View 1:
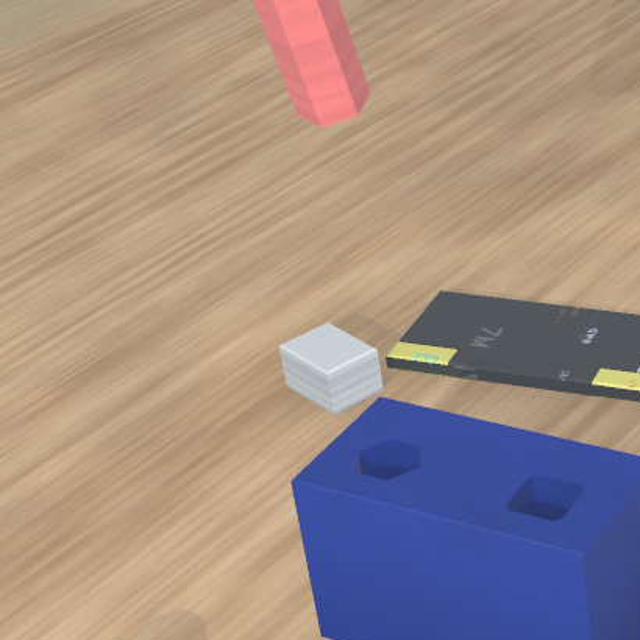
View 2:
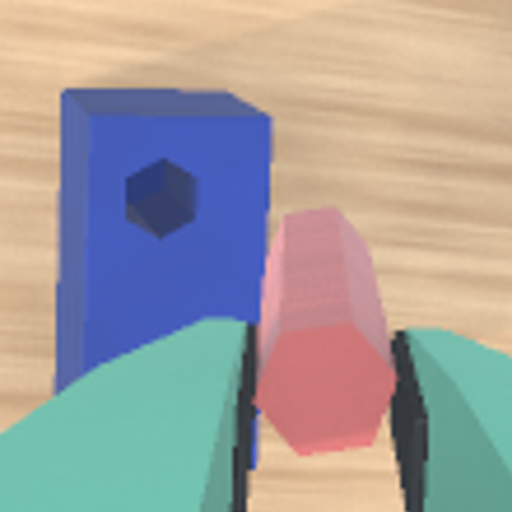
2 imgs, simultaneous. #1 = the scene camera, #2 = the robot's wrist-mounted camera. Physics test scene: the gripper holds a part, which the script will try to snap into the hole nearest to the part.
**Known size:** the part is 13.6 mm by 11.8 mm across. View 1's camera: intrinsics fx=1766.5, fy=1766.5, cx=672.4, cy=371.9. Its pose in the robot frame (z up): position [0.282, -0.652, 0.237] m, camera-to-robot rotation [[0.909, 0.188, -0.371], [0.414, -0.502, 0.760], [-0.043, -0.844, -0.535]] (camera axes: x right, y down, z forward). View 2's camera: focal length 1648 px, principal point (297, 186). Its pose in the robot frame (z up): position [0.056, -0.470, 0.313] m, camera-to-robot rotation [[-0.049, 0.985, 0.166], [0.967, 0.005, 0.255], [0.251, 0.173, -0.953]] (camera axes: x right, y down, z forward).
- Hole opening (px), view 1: (388, 459)
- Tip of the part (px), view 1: (334, 104)
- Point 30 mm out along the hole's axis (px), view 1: (367, 328)
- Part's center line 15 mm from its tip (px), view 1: (308, 34)
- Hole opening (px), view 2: (161, 198)
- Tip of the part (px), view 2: (317, 253)
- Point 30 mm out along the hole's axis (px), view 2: (195, 233)
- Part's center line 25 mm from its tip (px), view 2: (319, 295)
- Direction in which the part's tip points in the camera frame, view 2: [0.00, -0.15, 0.99]
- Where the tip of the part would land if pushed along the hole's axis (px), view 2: (208, 166)
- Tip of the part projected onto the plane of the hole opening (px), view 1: (385, 432)
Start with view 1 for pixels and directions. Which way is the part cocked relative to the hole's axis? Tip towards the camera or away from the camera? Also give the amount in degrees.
11° away
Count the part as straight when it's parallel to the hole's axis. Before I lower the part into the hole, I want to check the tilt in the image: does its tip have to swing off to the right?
No
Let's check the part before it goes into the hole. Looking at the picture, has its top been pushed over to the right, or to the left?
Left
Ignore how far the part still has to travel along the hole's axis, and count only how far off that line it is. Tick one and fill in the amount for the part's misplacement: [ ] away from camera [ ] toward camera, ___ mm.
Away from camera, 9.8 mm
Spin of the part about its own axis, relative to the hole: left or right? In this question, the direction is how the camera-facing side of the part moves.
Left
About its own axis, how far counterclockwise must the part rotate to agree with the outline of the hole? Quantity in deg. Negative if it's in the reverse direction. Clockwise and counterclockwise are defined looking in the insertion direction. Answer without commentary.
+19
